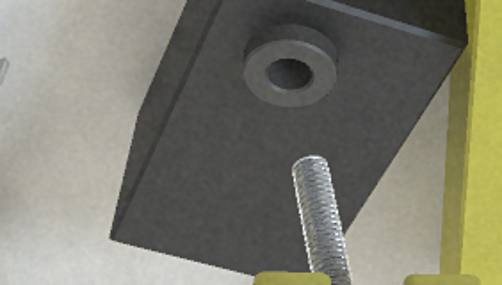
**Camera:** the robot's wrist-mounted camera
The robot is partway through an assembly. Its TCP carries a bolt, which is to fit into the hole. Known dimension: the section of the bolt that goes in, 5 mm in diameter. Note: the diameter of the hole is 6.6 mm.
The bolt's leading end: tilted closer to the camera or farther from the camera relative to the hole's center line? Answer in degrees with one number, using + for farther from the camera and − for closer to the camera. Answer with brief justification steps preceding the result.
If it were straight, the bolt would be seen about 51° from end-on
It's seen about 58° from end-on
Its tail end leans 58 - 51 = 7° farther from the camera, so its leading end points closer to the camera
Answer: -7
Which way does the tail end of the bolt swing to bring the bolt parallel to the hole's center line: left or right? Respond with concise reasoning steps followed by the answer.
Leading end at (309, 165)
10 mm back along its center line: (322, 231)
If it were straight, that would be at (305, 227)
The difference has a component of 18.2 px right
At about 7.76 px/mm, that's 18.2 / 7.76 = 2.3 mm
Its tail end leans asin(2.3 / 10) = 13° that way, so its leading end points left
Answer: left
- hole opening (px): (289, 76)
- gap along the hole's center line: 15.7 mm
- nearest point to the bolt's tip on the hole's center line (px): (281, 161)
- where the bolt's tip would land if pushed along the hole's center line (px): (315, 79)
